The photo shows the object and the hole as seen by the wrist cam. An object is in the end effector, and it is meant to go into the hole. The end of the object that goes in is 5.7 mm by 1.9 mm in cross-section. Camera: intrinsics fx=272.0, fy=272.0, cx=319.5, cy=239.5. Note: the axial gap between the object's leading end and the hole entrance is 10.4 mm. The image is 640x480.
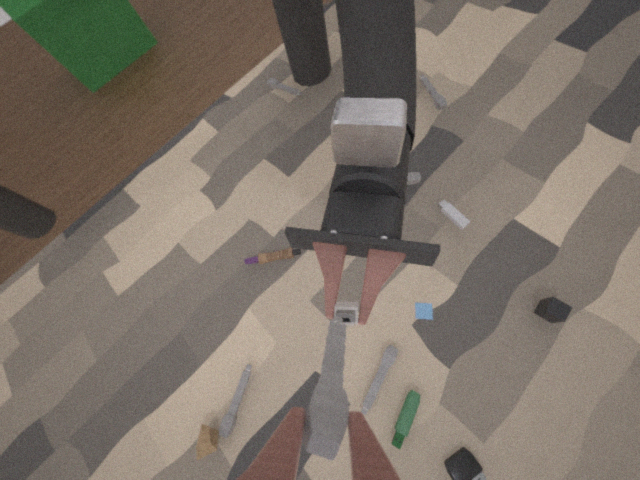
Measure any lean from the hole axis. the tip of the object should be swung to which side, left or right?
right
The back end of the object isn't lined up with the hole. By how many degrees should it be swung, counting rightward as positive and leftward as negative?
-5°
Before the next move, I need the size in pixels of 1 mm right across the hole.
1.8
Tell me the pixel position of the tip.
(338,318)
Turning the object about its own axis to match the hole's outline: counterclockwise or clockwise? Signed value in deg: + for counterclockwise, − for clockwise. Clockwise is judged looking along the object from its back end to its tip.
16
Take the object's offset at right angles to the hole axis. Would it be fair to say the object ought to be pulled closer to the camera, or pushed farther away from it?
pushed
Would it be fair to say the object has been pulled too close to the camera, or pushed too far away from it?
pulled
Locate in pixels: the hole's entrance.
(345,320)
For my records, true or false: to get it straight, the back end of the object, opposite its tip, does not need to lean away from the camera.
True
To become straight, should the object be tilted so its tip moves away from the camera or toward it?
It should be tilted so its tip moves away from the camera.
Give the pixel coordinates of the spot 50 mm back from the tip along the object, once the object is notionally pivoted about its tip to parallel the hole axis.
(325,361)
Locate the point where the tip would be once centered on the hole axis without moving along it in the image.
(343,326)
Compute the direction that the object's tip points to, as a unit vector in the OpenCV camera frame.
[0.13, -0.25, 0.96]
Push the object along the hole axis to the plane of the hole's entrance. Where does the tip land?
(340,313)
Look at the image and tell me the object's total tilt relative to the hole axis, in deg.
14°
